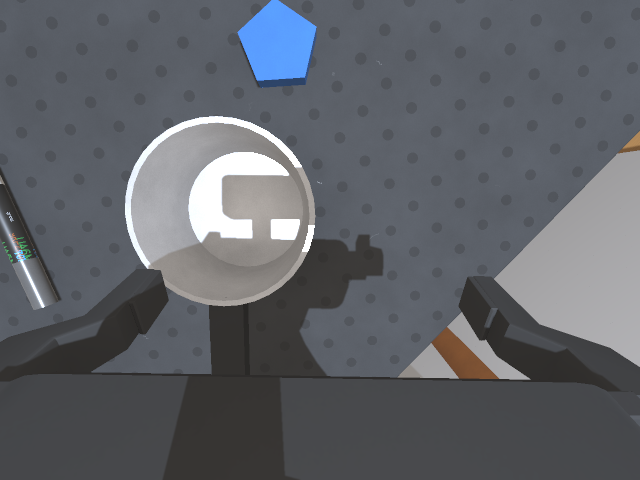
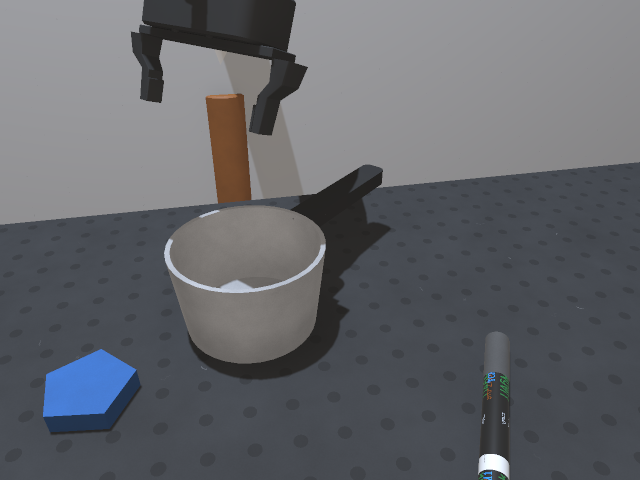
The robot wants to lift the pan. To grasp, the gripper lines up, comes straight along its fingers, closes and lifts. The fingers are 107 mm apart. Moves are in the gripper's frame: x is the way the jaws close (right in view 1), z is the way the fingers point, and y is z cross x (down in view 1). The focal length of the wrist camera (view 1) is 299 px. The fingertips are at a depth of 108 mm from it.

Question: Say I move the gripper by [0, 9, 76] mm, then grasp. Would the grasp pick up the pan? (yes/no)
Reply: no

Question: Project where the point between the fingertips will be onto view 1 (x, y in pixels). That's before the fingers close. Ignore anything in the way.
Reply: [315, 221]

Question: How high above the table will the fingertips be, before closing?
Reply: 70 mm

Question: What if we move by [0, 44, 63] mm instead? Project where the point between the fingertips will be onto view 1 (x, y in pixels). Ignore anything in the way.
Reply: [315, 282]

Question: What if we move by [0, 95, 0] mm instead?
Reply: [312, 437]

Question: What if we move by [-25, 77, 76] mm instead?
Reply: [278, 309]

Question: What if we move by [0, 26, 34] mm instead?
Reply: [313, 289]

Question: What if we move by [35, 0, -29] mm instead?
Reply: [439, 355]

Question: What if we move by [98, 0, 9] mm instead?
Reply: [565, 279]

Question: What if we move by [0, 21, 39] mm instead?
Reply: [315, 274]

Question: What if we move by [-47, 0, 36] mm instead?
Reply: [213, 238]
